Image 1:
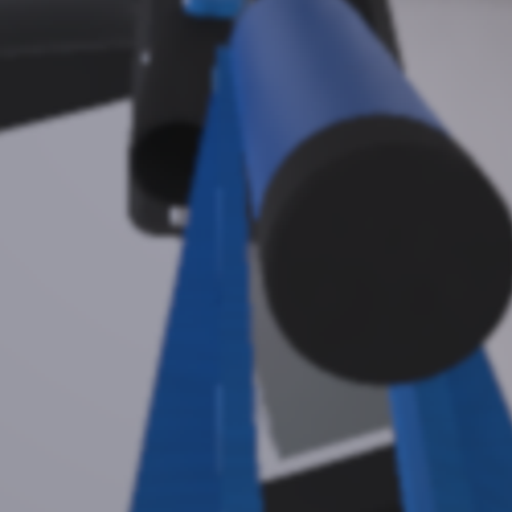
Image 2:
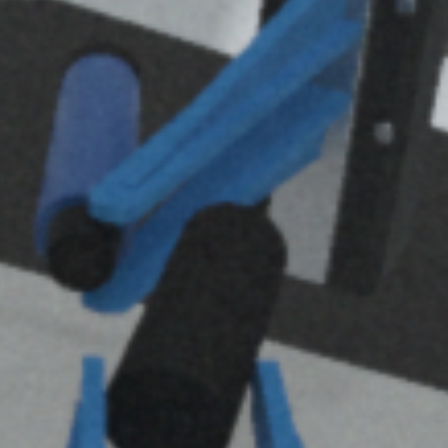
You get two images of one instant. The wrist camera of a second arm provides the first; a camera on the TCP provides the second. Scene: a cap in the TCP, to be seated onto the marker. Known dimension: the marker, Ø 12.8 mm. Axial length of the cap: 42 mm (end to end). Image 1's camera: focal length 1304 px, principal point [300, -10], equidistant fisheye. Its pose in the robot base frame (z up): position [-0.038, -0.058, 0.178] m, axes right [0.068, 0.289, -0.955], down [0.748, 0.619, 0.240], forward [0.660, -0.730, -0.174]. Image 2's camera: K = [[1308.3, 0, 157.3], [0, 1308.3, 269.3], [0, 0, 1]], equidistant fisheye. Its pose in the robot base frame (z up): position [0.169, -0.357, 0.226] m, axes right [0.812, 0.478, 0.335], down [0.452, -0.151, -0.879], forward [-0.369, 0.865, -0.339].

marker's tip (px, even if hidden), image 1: [290, 31]
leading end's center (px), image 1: [180, 163]
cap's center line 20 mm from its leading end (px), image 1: [189, 102]
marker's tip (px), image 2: [79, 279]
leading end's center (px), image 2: [233, 250]
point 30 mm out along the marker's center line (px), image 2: [68, 384]
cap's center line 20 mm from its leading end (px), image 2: [204, 323]
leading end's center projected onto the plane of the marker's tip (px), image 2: [229, 210]
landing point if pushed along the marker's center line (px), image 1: [179, 189]
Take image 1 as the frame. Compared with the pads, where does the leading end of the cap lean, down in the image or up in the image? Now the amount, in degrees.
17° down
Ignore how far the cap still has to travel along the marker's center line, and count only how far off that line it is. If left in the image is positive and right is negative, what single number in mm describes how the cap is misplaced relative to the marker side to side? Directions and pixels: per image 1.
+15.2 mm
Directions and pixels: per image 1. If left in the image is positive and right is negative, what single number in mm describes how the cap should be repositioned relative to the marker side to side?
-15.2 mm
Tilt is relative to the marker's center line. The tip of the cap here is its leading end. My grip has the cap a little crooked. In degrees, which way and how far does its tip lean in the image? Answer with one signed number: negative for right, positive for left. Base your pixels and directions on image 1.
4°
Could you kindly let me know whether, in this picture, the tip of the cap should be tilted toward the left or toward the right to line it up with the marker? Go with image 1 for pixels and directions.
The tip should be tilted toward the right.
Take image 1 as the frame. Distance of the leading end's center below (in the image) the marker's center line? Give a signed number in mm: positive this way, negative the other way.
+21.8
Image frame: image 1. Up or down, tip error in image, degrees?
Down 13°
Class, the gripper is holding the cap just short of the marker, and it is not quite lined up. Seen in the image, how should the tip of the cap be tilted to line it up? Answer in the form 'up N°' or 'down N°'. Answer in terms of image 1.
up 13°
